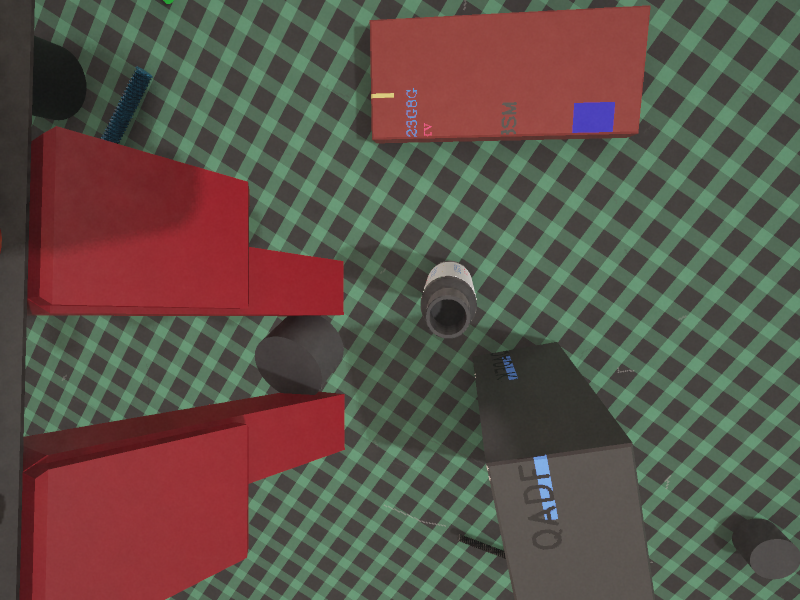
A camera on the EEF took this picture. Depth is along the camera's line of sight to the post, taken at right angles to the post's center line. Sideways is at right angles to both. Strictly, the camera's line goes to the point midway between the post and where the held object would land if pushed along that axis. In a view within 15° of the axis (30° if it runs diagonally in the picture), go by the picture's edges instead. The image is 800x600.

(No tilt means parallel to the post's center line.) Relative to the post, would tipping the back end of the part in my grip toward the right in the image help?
Yes
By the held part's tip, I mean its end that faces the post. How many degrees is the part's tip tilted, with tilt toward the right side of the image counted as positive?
3°
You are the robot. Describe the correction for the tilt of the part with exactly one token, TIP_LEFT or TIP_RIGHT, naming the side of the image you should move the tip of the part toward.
TIP_LEFT
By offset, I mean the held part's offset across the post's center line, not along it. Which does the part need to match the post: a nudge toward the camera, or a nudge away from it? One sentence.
It needs a nudge toward the camera.
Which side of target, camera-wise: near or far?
Far.
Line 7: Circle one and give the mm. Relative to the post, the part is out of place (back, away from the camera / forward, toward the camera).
Back, away from the camera, 19.2 mm
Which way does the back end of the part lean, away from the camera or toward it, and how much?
Away from the camera, 21 degrees.
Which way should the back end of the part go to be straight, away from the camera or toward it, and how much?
Toward the camera, 21 degrees.
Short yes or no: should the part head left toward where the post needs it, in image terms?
No
